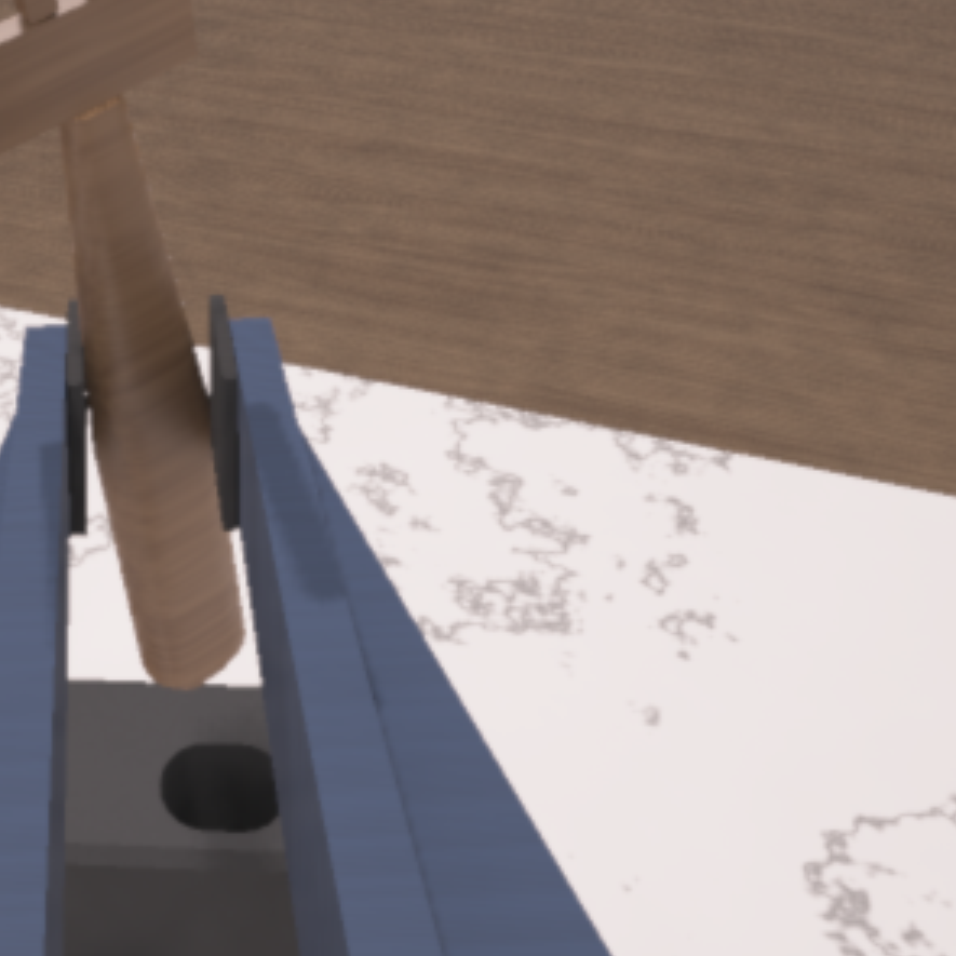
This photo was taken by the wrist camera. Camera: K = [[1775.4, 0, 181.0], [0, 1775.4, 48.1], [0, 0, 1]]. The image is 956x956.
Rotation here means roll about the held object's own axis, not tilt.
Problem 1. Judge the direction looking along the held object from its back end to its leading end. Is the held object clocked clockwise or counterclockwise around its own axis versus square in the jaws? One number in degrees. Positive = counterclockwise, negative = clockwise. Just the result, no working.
29

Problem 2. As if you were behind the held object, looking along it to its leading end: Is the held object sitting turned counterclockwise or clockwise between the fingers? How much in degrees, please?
counterclockwise, 29°

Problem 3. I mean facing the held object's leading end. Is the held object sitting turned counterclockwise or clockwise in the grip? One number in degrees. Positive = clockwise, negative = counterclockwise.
29

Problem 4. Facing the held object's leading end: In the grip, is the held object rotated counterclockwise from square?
no

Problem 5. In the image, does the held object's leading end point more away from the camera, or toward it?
away
